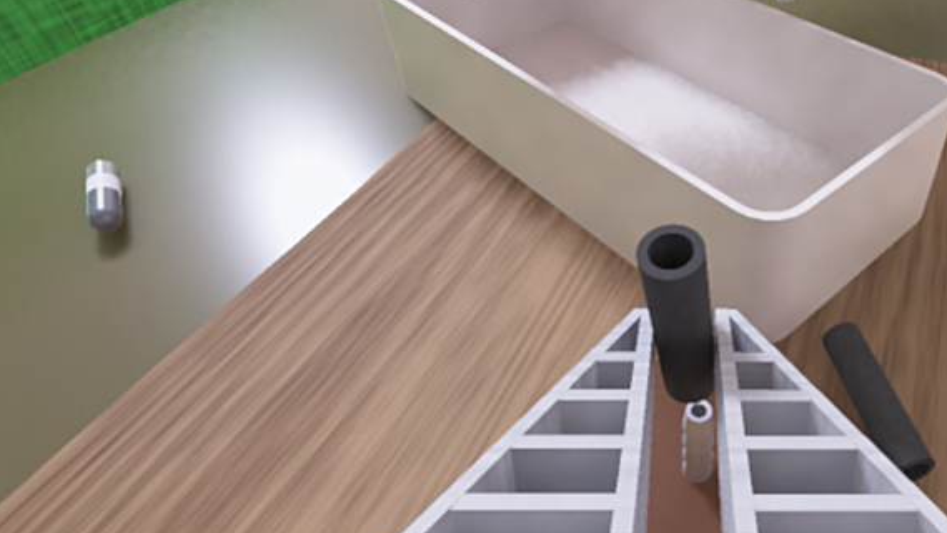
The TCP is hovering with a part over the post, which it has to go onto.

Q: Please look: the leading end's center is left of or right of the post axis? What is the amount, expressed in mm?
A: 1.8 mm left

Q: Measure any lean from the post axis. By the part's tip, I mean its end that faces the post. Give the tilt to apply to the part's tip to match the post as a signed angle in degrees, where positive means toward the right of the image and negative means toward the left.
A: -4°

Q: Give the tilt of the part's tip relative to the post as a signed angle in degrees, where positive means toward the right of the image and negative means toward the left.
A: +4°
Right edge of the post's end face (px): (711, 410)
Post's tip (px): (698, 410)
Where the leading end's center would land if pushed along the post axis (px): (690, 404)
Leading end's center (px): (690, 379)

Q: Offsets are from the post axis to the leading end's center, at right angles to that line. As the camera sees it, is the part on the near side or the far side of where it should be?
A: the far side

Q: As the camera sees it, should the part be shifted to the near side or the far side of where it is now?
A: the near side
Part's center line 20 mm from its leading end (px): (682, 327)

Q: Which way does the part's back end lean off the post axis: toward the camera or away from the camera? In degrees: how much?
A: 8° toward

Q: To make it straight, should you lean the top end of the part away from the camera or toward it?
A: away
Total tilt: 10°
